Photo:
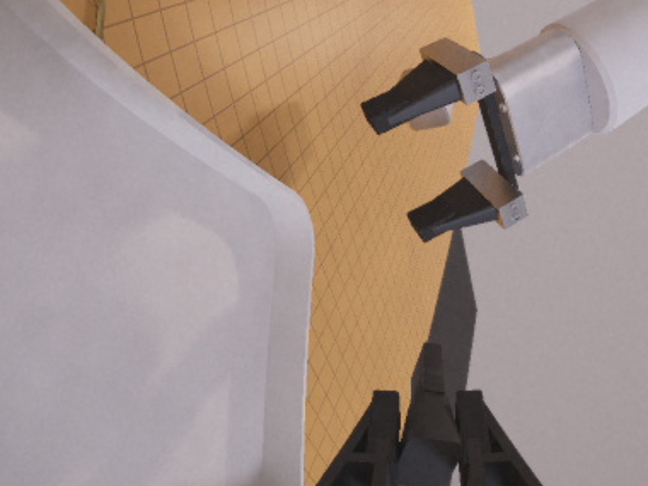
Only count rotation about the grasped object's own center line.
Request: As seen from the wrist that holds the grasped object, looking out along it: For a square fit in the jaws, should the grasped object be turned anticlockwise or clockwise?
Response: Anticlockwise
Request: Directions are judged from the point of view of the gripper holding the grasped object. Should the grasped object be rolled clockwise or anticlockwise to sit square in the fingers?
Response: Anticlockwise
